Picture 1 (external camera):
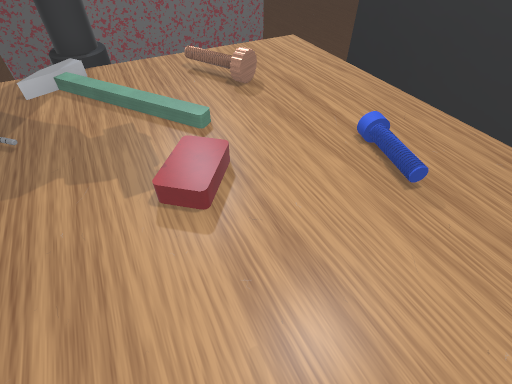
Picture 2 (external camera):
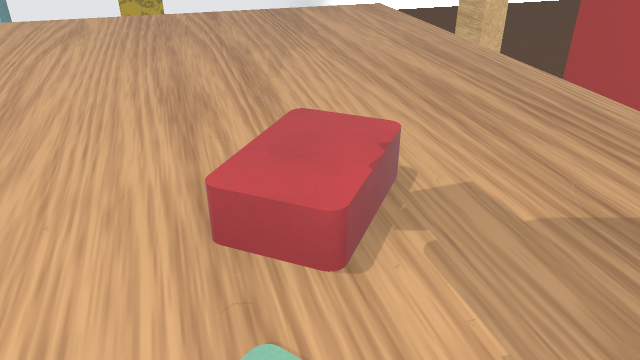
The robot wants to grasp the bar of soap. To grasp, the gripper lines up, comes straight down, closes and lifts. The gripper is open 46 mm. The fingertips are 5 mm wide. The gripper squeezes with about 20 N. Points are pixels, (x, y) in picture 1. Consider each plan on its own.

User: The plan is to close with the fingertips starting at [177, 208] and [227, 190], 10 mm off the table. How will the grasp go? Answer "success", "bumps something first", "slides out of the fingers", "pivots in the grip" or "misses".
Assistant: slides out of the fingers

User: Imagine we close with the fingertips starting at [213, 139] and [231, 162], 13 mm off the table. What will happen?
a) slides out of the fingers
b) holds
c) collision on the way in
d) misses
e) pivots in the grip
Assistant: a
